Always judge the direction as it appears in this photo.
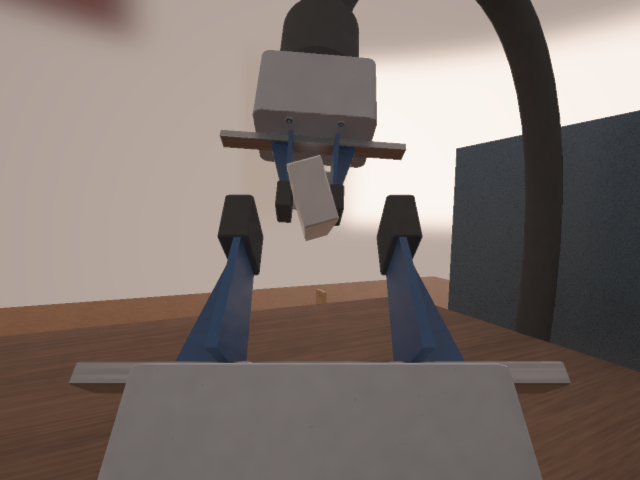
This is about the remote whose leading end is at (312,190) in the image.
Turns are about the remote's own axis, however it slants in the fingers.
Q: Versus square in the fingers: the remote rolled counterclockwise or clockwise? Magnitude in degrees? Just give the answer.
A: counterclockwise, 19.5°
